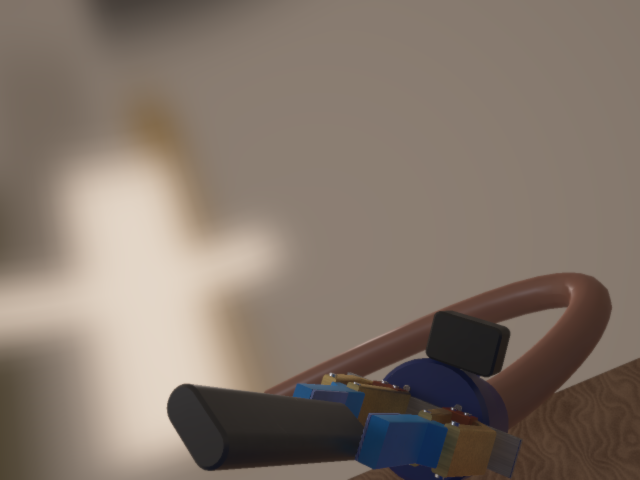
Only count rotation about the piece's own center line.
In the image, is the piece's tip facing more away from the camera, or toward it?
Toward
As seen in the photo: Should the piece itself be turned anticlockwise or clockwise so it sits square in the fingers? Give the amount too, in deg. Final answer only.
27° anticlockwise
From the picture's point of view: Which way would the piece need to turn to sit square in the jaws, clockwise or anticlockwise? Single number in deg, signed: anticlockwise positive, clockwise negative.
27
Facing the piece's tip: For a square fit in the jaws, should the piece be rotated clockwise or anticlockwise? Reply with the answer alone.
Anticlockwise
